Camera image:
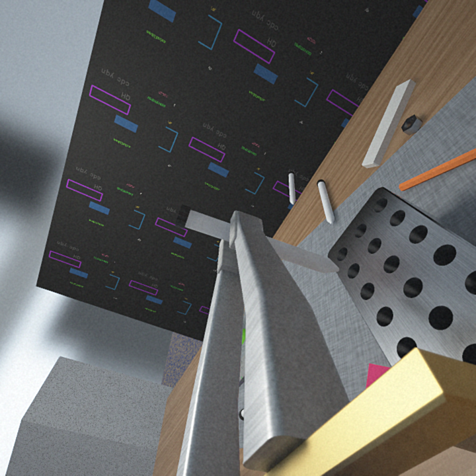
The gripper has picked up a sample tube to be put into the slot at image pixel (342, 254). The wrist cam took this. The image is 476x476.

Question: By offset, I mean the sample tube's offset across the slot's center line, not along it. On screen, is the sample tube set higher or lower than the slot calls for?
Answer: lower

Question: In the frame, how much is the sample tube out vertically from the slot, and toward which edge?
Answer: 10.5 mm, toward the bottom edge

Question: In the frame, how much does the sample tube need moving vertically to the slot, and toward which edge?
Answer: 10.5 mm, toward the top edge

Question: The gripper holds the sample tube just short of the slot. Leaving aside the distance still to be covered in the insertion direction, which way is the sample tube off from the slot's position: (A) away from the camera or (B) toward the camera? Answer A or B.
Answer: B

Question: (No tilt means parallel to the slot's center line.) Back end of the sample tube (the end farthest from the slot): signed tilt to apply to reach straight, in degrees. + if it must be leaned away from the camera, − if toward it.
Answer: -2°

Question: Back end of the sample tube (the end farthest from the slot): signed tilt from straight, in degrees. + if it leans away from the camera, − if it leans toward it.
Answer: 2°

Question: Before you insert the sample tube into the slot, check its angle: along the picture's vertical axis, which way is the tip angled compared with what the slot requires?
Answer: Up

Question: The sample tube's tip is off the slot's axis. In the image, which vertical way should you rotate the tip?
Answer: Down

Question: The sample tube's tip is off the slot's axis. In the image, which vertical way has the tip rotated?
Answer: Up
